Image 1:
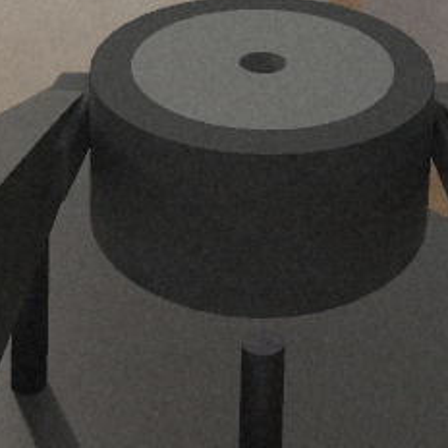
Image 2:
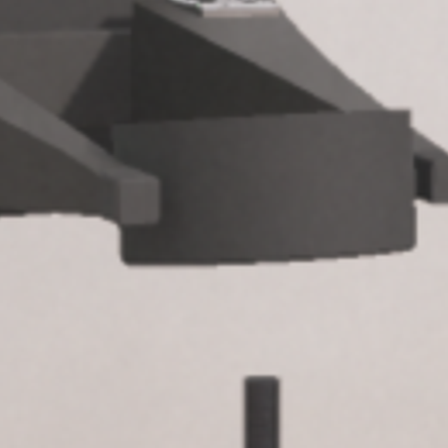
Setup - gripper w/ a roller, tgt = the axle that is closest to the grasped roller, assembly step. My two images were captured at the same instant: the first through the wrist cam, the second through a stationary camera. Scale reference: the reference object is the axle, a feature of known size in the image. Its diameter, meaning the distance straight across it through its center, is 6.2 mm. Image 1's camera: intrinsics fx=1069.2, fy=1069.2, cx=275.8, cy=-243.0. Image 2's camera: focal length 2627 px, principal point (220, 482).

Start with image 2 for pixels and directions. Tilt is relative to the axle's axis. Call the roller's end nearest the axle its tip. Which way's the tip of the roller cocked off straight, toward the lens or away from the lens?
Toward

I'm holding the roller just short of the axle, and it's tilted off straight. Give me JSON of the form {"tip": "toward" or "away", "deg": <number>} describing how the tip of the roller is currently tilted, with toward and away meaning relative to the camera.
{"tip": "toward", "deg": 6}

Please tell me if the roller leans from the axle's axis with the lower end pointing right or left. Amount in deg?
right, 3°

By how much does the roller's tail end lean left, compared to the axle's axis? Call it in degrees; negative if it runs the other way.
3
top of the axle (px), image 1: (263, 341)
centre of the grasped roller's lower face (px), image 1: (258, 207)
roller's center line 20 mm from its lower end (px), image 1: (262, 75)
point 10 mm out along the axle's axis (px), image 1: (265, 273)
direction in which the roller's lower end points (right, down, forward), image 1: [-0.03, 0.98, 0.17]
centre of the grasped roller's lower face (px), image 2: (268, 256)
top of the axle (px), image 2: (261, 379)
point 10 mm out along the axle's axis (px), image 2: (262, 317)
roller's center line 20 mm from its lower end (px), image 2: (262, 129)
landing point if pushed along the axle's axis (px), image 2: (268, 378)
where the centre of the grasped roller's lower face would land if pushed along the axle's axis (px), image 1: (255, 341)
